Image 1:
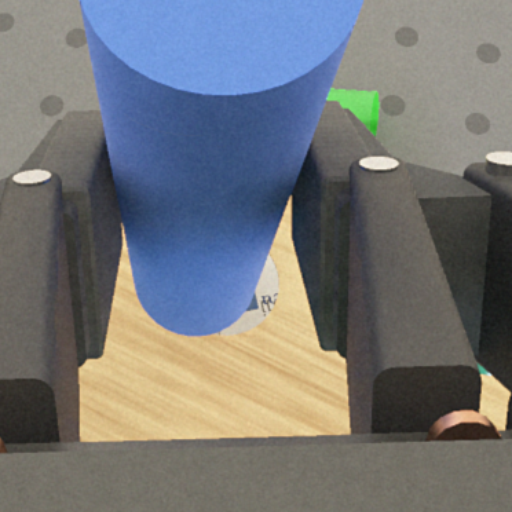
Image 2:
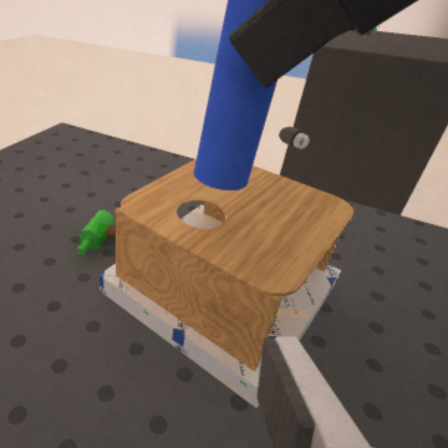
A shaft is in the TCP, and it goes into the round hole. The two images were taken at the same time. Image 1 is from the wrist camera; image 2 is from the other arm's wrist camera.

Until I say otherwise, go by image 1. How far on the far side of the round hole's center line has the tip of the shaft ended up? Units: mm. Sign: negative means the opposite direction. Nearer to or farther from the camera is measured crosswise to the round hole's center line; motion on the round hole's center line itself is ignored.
-7.3

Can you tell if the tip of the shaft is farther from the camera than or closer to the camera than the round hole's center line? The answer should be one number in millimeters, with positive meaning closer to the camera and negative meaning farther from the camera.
7.3

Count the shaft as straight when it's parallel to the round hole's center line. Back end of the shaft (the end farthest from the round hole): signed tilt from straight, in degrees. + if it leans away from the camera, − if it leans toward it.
-3°

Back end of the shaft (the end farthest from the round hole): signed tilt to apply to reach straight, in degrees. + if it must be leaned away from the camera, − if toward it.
3°

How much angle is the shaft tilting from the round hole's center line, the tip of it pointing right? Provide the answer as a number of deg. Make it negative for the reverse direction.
-2
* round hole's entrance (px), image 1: (224, 280)
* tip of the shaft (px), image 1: (194, 275)
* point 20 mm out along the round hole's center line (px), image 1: (225, 256)
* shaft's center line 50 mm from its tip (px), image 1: (200, 204)
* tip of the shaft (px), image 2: (220, 177)
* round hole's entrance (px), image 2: (201, 212)
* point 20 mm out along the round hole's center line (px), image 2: (205, 182)
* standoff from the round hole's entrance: 28.3 mm
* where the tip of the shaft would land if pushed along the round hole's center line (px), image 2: (212, 221)
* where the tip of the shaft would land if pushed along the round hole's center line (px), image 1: (197, 308)

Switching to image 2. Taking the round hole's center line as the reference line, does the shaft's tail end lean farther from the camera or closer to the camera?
farther

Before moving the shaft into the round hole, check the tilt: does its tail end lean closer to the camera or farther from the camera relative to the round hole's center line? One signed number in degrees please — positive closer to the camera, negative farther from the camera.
-2
